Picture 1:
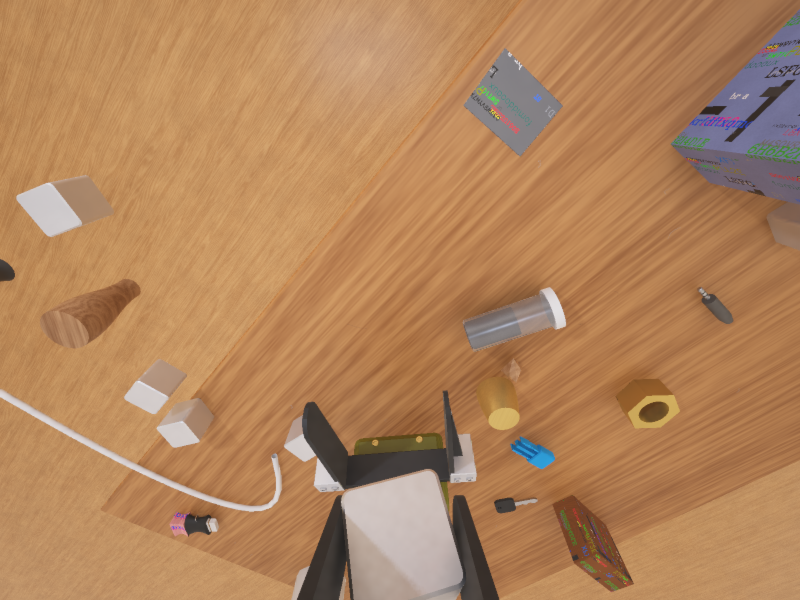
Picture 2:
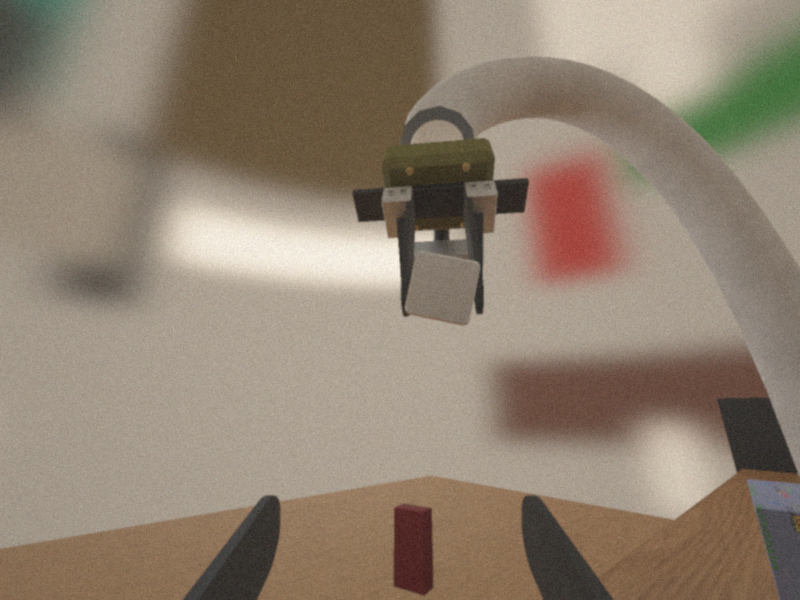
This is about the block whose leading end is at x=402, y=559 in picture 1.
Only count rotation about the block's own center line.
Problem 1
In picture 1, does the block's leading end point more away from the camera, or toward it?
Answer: away
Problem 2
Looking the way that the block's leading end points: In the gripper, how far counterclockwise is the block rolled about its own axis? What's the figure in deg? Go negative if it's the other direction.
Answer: +13
